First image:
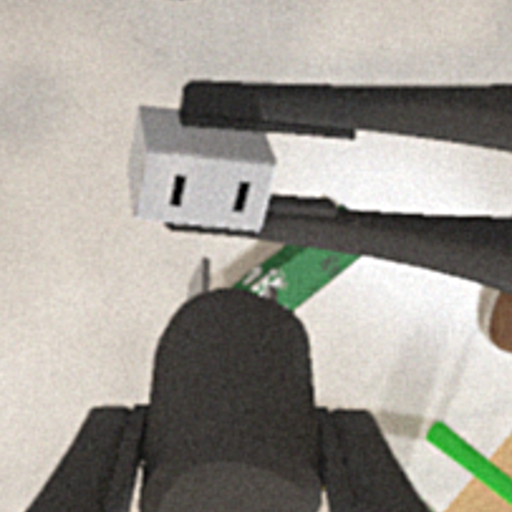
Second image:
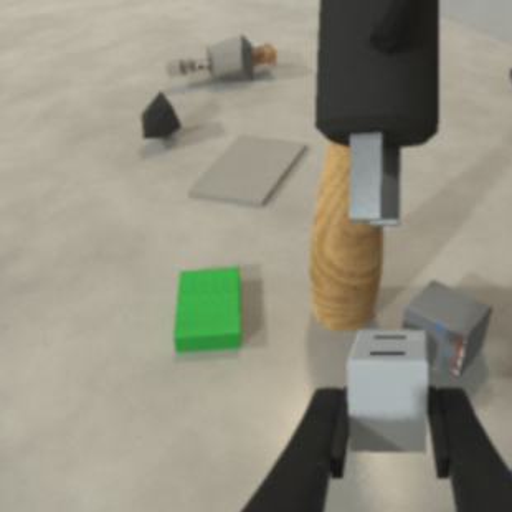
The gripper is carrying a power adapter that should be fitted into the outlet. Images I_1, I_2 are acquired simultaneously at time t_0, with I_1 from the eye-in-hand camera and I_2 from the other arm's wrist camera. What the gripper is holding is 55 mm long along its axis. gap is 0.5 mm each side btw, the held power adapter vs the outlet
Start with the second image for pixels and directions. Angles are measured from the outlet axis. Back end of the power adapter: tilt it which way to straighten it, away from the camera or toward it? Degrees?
Toward the camera, 9.3°
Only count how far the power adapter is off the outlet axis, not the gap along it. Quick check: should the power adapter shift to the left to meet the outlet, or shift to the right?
It should shift to the right.
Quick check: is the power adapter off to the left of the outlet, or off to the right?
It's off to the left.
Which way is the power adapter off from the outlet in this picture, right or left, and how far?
Left, 2.6 mm
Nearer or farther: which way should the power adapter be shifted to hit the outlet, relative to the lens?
Farther
